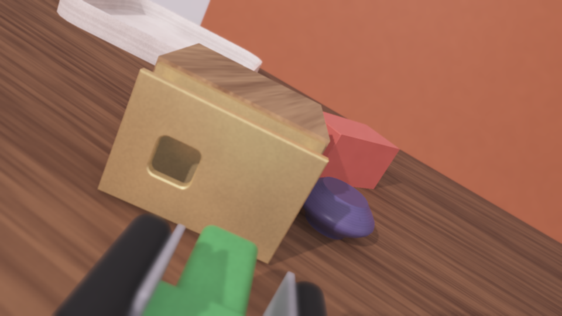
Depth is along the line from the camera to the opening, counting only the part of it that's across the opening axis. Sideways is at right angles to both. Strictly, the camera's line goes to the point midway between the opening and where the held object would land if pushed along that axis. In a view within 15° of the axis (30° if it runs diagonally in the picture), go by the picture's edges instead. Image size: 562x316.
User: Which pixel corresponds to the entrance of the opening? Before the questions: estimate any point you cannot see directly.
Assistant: (174, 162)

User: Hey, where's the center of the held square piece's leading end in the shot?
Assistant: (222, 256)

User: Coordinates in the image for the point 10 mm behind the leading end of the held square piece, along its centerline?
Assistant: (210, 291)

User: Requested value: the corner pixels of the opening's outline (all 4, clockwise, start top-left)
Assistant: (160, 133), (203, 153), (186, 190), (145, 171)

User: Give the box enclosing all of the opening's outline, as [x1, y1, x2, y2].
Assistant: [145, 133, 203, 190]

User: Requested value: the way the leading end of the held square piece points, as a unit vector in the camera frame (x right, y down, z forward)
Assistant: [0.06, -0.36, 0.93]

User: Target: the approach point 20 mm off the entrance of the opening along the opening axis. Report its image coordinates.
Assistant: (145, 197)

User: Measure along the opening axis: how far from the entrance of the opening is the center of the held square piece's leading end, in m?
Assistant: 0.0290 m

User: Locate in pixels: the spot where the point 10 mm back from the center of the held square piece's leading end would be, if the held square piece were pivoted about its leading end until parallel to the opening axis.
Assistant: (211, 291)

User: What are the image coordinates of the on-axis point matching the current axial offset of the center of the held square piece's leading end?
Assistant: (127, 219)

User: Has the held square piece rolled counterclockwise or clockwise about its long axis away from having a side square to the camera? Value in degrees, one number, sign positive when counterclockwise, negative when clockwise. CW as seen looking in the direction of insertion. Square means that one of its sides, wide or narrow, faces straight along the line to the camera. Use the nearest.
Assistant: -8

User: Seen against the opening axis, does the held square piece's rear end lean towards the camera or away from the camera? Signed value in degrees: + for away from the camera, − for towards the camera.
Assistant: 1

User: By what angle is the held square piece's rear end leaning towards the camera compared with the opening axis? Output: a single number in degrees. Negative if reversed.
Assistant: -1

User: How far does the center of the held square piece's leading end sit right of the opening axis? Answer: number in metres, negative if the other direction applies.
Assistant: 0.0191

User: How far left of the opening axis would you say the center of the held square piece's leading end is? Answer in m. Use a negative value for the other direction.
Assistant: -0.0191

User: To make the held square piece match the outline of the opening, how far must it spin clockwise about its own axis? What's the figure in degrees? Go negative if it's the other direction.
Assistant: 0

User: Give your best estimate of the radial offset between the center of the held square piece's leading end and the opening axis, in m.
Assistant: 0.0192 m
